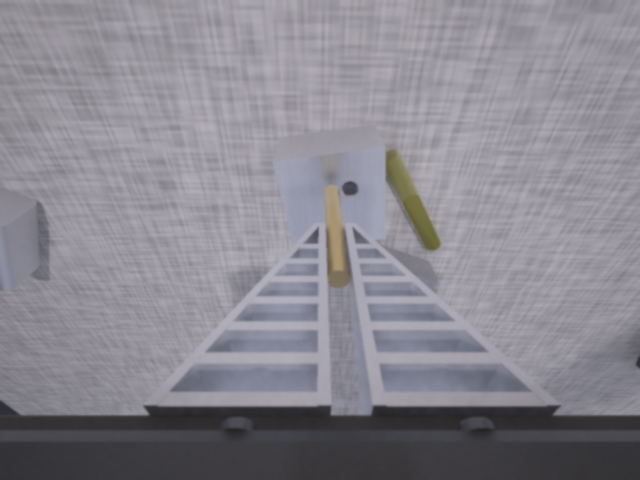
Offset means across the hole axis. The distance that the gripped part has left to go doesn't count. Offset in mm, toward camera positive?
4 mm
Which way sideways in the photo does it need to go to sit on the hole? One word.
right
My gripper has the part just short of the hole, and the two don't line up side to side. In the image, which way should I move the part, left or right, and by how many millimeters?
Right, 8 mm
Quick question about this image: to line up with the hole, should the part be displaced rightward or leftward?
It should be displaced rightward.
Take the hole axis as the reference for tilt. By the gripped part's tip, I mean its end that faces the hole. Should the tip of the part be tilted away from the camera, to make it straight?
No
